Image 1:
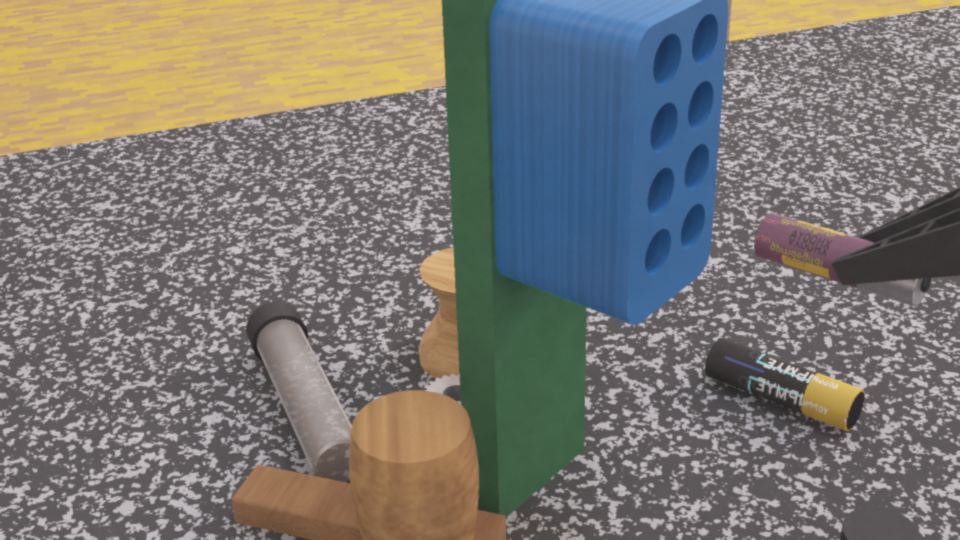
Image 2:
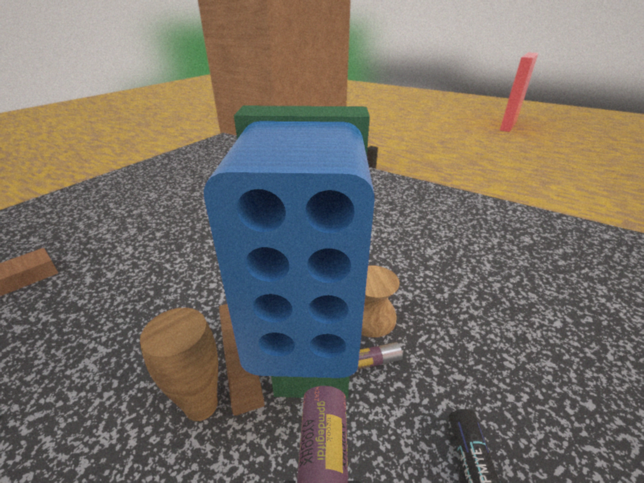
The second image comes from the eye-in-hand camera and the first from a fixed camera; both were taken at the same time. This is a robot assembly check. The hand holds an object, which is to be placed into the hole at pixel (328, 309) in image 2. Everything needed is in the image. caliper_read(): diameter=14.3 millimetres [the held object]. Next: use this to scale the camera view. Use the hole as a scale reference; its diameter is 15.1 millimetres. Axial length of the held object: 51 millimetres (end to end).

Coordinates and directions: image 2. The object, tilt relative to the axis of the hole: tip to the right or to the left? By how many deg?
0°
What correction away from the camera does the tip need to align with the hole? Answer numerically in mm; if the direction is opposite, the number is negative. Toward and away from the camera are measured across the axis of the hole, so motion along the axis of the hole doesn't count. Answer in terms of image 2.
-15.6
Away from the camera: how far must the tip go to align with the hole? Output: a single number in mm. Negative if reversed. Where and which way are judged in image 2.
-15.6
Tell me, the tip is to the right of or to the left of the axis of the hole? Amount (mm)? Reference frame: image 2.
left, 0.5 mm
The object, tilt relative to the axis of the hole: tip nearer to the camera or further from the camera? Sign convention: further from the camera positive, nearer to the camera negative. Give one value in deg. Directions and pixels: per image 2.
0
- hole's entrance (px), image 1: [696, 167]
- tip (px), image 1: [764, 234]
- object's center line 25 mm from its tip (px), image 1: [840, 258]
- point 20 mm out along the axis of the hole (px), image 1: [754, 183]
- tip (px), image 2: [324, 397]
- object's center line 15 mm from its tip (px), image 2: [323, 443]
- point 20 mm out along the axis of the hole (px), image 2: [327, 354]
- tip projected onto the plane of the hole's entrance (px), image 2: [326, 337]
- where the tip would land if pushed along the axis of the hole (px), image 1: [692, 212]
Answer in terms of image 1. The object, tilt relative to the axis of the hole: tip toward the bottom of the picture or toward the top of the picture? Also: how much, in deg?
0°
